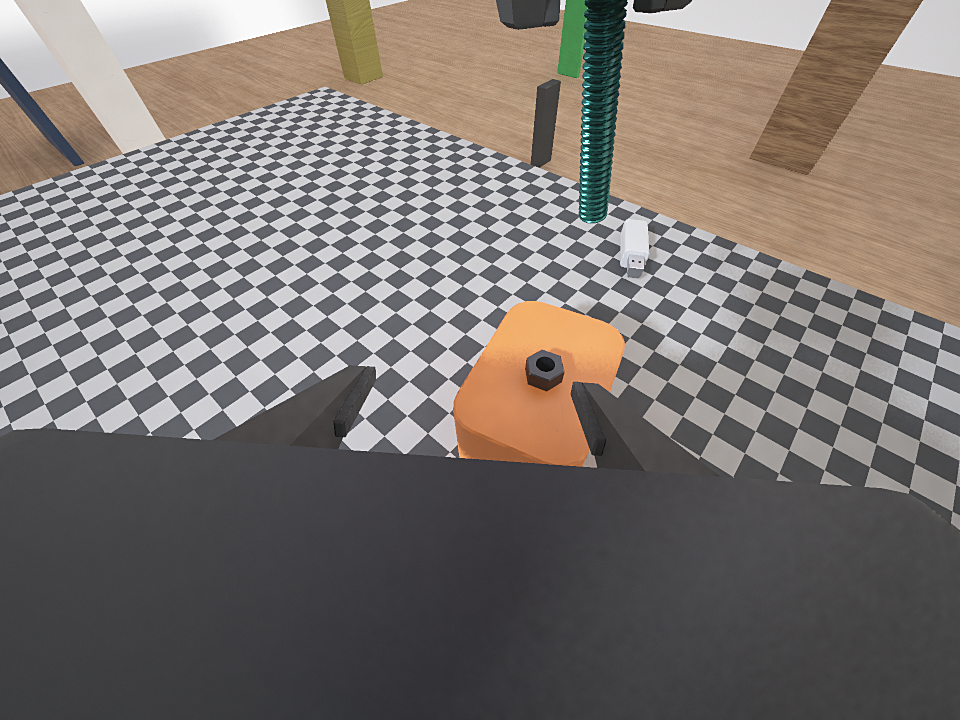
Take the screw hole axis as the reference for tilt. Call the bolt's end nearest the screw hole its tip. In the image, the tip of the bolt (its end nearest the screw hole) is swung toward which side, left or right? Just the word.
right
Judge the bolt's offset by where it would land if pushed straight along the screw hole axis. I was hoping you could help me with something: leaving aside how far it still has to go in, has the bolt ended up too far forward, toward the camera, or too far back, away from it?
forward
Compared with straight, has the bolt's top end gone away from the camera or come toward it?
Toward
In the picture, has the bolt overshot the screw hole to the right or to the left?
It has overshot to the right.
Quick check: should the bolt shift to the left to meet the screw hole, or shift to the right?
It should shift to the left.
